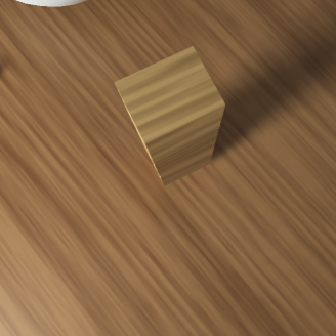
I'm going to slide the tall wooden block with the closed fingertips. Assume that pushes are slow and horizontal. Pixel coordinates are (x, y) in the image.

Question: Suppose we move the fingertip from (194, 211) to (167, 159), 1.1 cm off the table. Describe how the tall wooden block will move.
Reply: It slides, and turns clockwise by about 40° (seen from above).

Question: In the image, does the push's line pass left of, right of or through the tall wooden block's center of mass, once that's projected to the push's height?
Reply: Left of it

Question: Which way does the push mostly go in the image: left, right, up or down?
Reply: up
